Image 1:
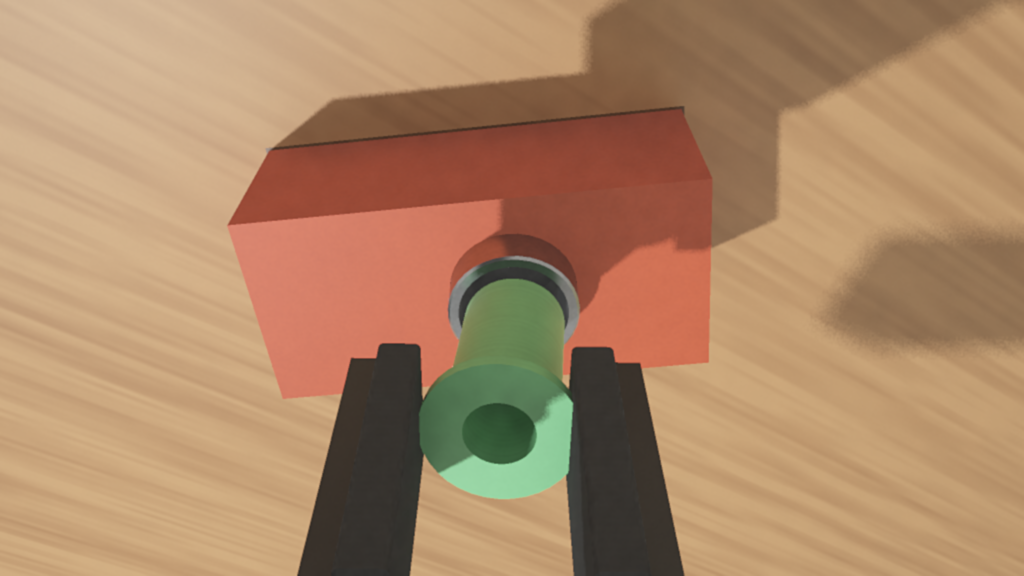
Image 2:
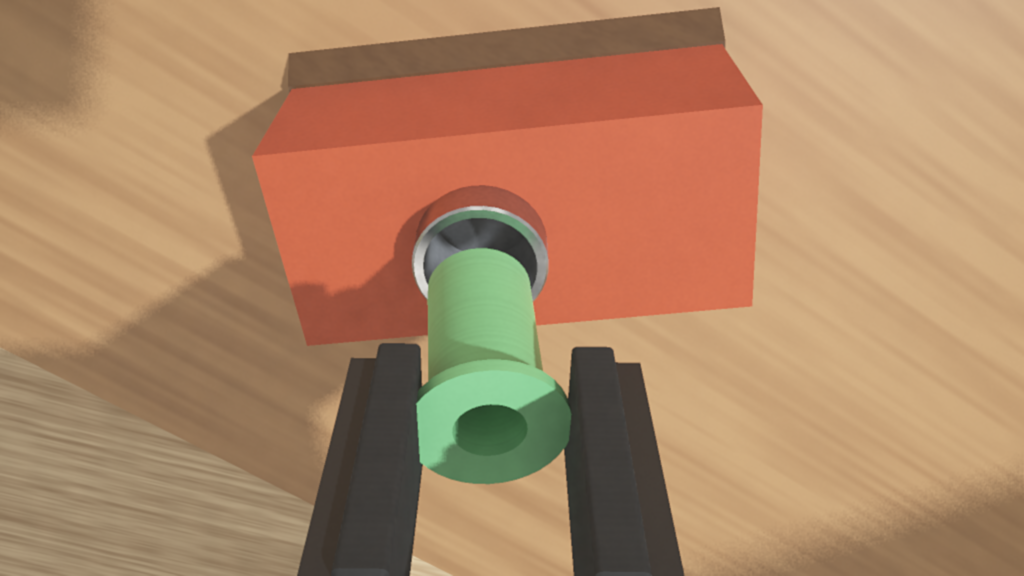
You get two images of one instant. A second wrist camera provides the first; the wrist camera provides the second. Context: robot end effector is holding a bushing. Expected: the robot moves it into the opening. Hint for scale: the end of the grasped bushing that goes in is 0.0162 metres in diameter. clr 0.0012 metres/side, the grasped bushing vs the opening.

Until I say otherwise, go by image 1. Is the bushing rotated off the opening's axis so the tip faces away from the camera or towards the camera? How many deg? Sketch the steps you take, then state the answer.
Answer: If it were straight, the bushing would be seen about 35° from end-on
It's seen about 30° from end-on
Its tail end leans 35 - 30 = 5° towards the camera, so its tip points away from the camera
Answer: away, 5°
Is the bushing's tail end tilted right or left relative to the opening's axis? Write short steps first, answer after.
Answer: Tip at [514, 323]
20 mm back along its center line: [505, 392]
If it were straight, that would be at [515, 403]
The difference has a component of 10.3 px left
At about 7.02 px/mm, that's 10.3 / 7.02 = 1.5 mm
Its tail end leans asin(1.5 / 20) = 4° that way, so its tip points right
Answer: left
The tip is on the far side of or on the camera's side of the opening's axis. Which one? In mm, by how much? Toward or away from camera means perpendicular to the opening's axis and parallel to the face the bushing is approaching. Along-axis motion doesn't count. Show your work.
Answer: Image 1: tip at [514, 323], opening at [513, 314]
Image 2: tip at [479, 289], opening at [480, 268]
Let g be the gap along the axis, d the offset away from image 1's camera, and s the offset to the right in image 1
s ≈ 0.1 mm
In image 1 it looks 1.5 mm out along the axis: 0.57 g + 0.82 d = 1.5
In image 2 it looks 3.4 mm out along the axis: 0.52 g - 0.85 d + 0.06 s = 3.4
Solving: g = 4.5 mm, d = -1.3 mm
Answer: camera's side, 1.3 mm
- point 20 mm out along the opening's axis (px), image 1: [514, 390]
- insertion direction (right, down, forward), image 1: [0.00, -0.54, 0.84]
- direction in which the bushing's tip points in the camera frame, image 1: [0.07, -0.46, 0.89]
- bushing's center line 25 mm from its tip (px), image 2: [488, 404]
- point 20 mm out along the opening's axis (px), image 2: [476, 341]
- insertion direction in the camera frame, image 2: [0.00, -0.54, 0.84]
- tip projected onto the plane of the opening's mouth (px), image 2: [479, 275]
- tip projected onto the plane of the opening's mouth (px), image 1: [514, 307]
